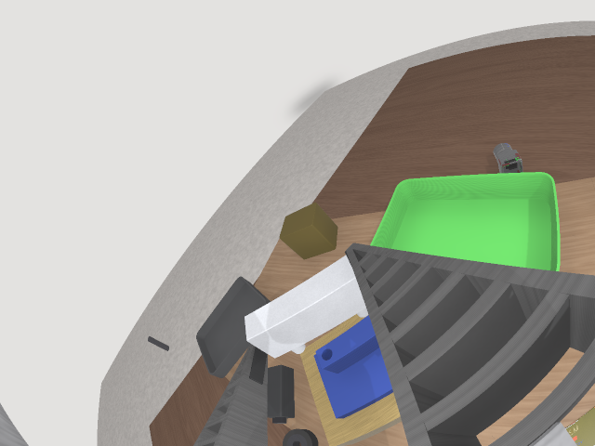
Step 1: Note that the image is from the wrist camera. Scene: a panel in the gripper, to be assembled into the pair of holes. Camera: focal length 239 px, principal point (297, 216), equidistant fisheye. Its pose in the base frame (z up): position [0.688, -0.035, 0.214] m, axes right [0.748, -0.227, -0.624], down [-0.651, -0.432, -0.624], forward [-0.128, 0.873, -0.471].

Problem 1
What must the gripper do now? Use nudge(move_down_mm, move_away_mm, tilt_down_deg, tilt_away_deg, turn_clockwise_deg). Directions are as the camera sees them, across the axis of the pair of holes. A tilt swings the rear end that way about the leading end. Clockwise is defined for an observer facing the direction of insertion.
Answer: nudge(-2.6, 4.7, 8, 4, 0)
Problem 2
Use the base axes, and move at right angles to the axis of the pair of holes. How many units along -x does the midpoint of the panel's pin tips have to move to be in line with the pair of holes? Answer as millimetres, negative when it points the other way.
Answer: 0
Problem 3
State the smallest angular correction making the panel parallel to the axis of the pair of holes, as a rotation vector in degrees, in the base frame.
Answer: [1, -9, 0]
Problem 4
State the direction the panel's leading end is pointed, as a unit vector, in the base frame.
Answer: [-0.15, -0.01, -0.99]
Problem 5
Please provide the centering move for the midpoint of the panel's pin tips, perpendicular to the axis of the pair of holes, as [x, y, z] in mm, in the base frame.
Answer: [0.0, 5.4, 0.0]
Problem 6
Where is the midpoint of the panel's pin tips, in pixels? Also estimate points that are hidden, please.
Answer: (331, 331)
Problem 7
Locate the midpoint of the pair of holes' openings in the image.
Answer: (352, 338)
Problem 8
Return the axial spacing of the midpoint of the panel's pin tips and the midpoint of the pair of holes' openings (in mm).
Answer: 30 mm
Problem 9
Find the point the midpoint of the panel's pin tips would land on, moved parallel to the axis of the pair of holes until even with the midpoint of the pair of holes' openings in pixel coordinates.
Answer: (355, 344)
